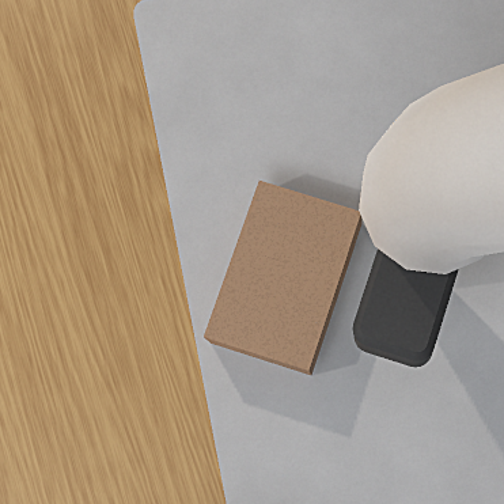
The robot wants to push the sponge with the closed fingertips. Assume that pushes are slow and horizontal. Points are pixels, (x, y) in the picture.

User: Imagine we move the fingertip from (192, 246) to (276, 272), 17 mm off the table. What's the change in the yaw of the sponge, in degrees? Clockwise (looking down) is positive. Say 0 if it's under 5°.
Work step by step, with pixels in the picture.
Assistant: In the picture, it goes mostly right.
The center of mass is at (285, 278).
The push's line passes through the center of mass.
Pushing right, through the center of mass, slides it with almost no turn.
Answer: 0
